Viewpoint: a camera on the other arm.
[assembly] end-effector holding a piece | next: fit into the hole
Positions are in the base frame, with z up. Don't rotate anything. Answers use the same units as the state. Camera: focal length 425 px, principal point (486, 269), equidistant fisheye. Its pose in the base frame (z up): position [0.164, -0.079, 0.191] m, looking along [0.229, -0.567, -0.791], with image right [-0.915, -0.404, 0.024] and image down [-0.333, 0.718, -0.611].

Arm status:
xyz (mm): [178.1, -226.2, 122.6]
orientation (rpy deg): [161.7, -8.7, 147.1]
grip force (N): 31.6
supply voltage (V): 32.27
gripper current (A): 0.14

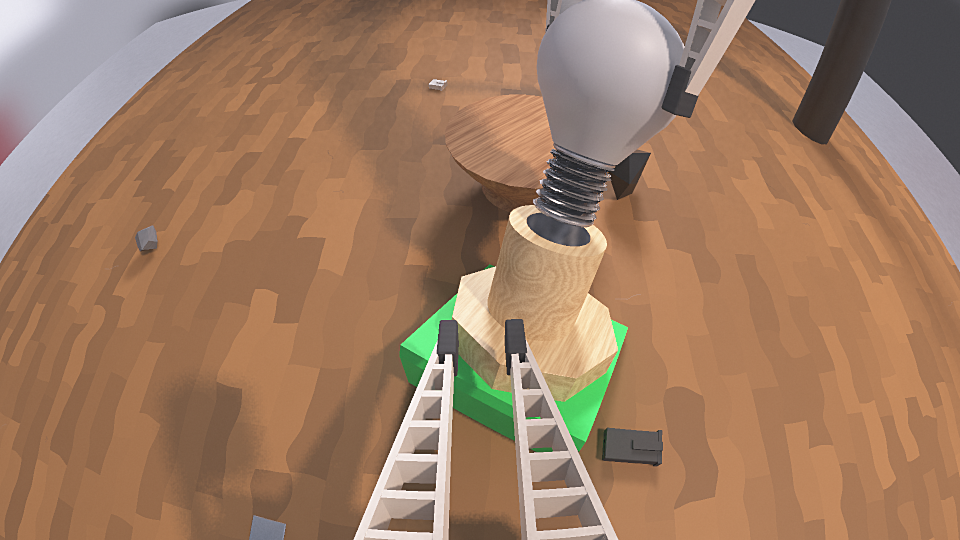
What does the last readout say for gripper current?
0.14 A
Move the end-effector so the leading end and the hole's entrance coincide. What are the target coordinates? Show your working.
Now at [178.1, -226.2, 122.6]
Move by [-0.3, 4.5, -3.9]
x: 178.1 - 0.3 = 177.8
y: -226.2 + 4.5 = -221.7
z: 122.6 - 3.9 = 118.7
Answer: [177.8, -221.7, 118.7]
